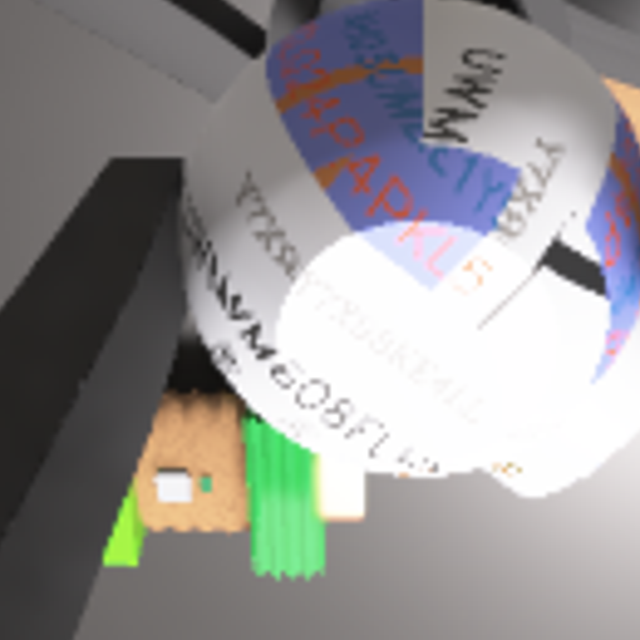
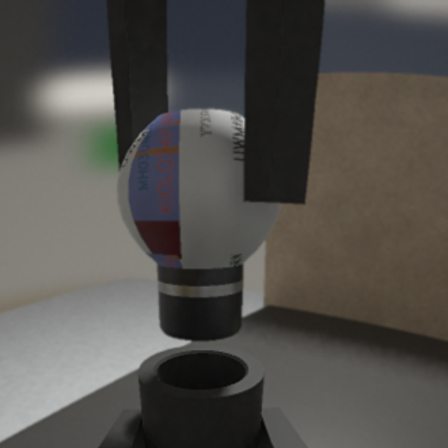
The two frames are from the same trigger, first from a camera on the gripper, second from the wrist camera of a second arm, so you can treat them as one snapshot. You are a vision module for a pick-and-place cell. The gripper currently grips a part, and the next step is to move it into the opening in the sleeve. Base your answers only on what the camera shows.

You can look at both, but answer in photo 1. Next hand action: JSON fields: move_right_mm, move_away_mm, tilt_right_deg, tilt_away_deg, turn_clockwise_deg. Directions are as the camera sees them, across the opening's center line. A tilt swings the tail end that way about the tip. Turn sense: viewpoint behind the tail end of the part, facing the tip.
{"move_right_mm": 0.0, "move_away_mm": 0.0, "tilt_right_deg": 0, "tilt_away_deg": 0, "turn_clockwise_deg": 0}
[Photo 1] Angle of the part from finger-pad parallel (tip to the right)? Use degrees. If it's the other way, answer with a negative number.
0
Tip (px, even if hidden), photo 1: [418, 87]
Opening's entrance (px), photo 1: [418, 52]
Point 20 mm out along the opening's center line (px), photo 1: [418, 117]
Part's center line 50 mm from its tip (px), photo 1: [418, 325]
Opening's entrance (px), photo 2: [201, 367]
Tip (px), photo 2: [200, 327]
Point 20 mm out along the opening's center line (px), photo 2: [200, 295]
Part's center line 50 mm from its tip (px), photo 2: [199, 130]
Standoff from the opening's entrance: 11.4 mm
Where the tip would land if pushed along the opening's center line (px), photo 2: [201, 367]
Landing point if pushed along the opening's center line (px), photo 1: [418, 52]
